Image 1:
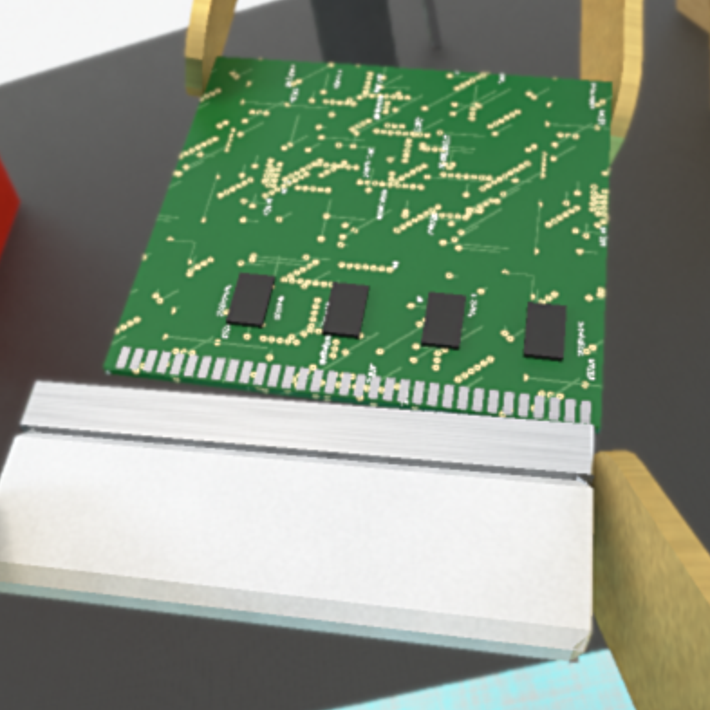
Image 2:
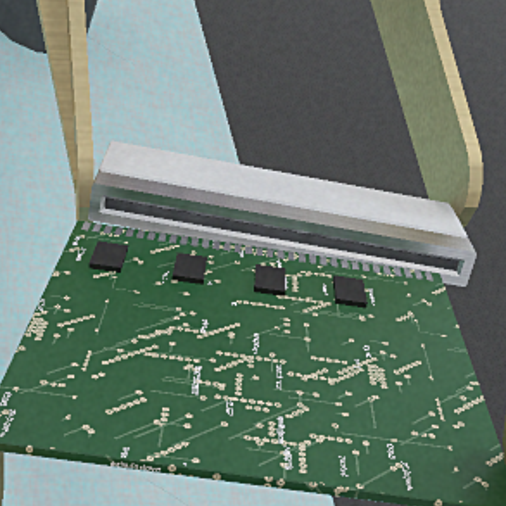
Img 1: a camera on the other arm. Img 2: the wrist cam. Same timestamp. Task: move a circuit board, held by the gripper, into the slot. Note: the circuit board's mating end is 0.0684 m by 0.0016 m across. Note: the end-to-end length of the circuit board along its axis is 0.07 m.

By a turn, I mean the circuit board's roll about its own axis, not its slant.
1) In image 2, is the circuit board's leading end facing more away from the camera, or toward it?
away
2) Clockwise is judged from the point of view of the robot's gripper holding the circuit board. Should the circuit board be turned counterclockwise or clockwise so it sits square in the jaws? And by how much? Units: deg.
counterclockwise, 10 degrees
